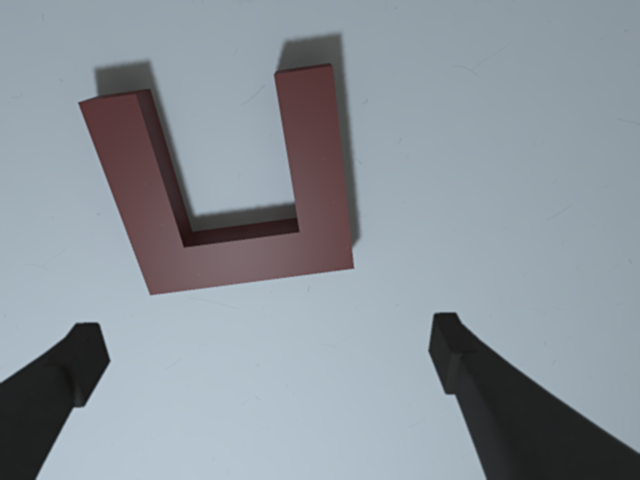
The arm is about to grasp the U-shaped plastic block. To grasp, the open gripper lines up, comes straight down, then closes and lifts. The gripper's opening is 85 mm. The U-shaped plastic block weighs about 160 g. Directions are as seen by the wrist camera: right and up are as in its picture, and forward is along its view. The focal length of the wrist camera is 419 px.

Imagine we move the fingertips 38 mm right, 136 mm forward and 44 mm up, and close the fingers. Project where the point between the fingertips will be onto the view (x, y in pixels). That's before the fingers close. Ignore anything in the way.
[361, 208]

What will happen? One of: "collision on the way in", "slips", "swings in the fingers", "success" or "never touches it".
success
